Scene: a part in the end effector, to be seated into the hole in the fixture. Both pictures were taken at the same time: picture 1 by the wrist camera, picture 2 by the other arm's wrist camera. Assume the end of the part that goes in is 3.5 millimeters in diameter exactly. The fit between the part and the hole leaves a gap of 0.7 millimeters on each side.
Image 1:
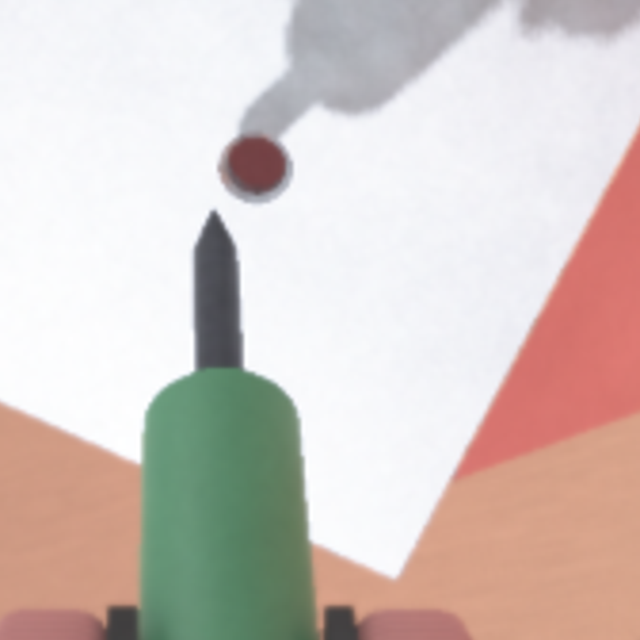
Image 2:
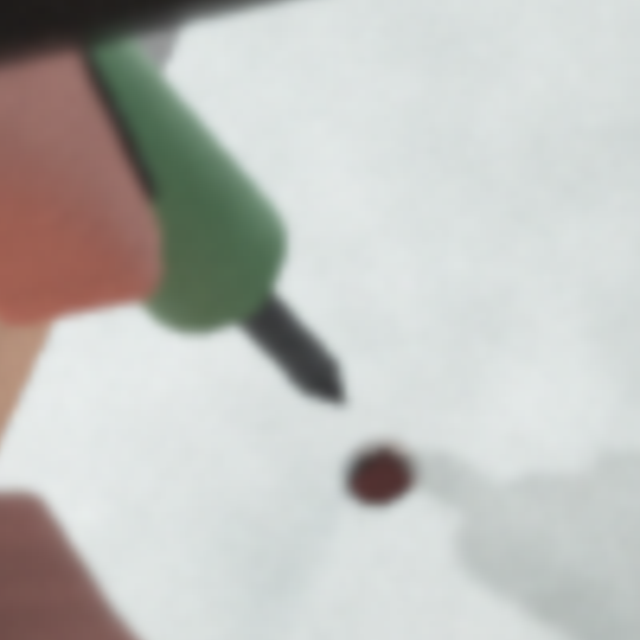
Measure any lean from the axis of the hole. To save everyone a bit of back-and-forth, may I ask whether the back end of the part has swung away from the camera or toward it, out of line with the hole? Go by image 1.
Away

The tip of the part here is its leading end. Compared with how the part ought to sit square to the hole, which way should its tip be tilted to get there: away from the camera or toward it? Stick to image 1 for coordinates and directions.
Away from the camera

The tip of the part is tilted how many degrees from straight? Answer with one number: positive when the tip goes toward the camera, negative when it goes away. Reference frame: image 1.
+13.0°

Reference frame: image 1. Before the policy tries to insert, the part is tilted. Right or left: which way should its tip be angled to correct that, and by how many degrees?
Right, 12.2 degrees

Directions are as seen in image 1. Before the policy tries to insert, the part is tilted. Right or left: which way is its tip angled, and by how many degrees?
Left, 12.2 degrees

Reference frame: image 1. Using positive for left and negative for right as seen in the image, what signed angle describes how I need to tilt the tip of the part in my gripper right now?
-12.2°

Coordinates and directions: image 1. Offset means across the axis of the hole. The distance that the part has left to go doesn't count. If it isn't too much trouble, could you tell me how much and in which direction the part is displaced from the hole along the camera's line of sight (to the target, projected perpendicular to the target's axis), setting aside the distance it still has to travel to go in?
2.4 mm away from the camera

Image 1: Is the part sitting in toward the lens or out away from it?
out

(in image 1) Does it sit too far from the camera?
Yes.

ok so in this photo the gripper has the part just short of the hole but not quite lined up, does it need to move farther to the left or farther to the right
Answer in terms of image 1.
farther to the right

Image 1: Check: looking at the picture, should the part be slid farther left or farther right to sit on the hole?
Farther right

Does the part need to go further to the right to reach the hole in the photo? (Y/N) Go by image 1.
Y
